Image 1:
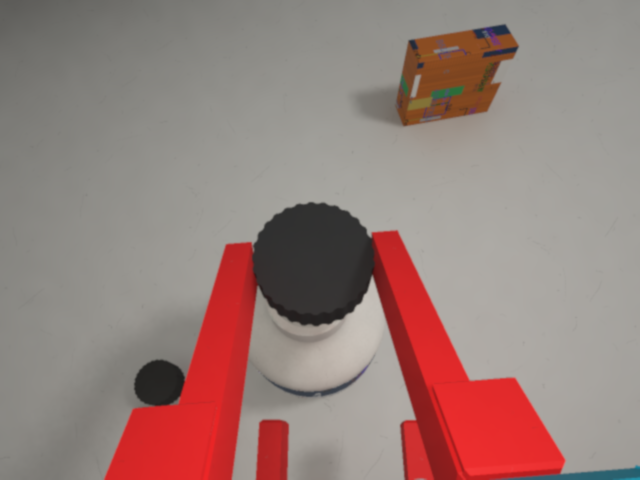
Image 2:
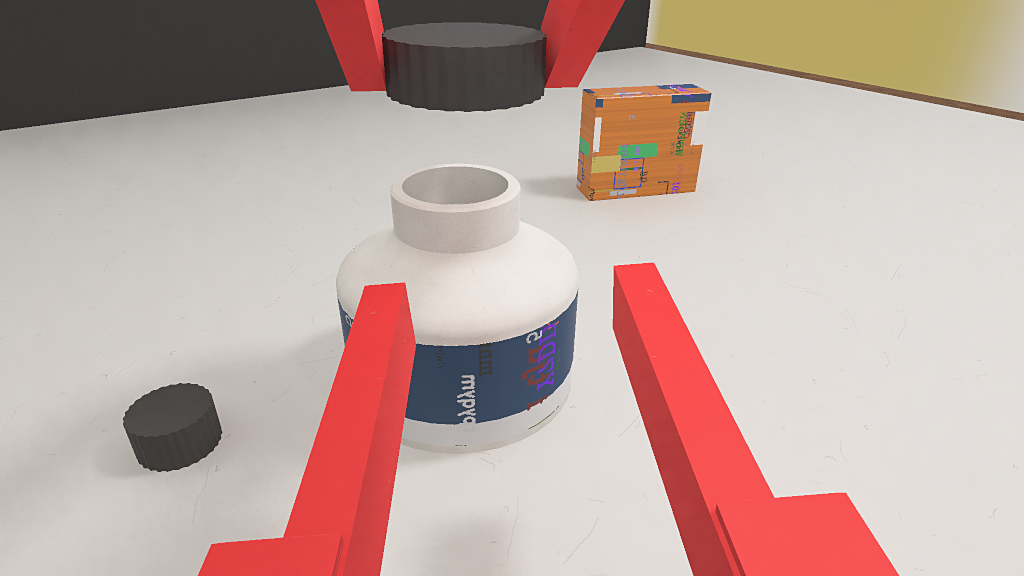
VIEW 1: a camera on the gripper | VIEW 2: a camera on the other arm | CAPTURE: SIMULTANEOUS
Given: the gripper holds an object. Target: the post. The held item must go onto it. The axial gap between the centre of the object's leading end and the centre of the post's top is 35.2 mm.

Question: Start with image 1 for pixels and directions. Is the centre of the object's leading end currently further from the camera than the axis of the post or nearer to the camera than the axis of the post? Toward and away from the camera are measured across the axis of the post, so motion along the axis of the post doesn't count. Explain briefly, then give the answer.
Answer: Image 1: leading end at (314,270), post at (307,292)
Image 2: leading end at (465,91), post at (455,184)
Let g be the gap along the axis, d the offset away from image 1's camera, and s the offset to the right in image 1
s ≈ 4.8 mm
In image 1 it looks 10.1 mm out along the axis: 0.33 g + 0.94 d - 0.03 s = 10.1
In image 2 it looks 32.5 mm out along the axis: 0.94 g + 0.35 d + 0.02 s = 32.5
Solving: g = 35.0 mm, d = -1.4 mm
Final answer: Nearer

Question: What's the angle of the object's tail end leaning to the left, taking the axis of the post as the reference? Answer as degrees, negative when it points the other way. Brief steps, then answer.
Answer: Leading end at (314,270)
10 mm back along its center line: (313,262)
If it were straight, that would be at (313,262)
The difference has a component of 0.1 px to the right
At about 2.11 px/mm, that's 0.1 / 2.11 = 0.0 mm
Its tail end leans asin(0.0 / 10) = 0° that way
Final answer: 0

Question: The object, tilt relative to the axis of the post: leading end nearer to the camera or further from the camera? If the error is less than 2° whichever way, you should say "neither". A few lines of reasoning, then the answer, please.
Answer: If it were straight, the object would be seen about 22° from end-on
It's seen about 22° from end-on
Its tail end leans 22 - 22 = 0°
Final answer: neither
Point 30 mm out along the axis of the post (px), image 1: (304,273)
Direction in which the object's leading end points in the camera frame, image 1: [0.03, 0.43, 0.90]
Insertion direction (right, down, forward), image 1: [0.03, 0.43, 0.90]
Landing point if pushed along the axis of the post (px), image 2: (468,184)
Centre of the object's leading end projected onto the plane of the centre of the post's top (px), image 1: (316,293)

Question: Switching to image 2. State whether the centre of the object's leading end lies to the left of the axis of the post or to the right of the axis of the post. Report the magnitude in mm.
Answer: 4.9 mm right

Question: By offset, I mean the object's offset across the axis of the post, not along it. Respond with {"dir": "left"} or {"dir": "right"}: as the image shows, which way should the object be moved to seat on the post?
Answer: {"dir": "left"}
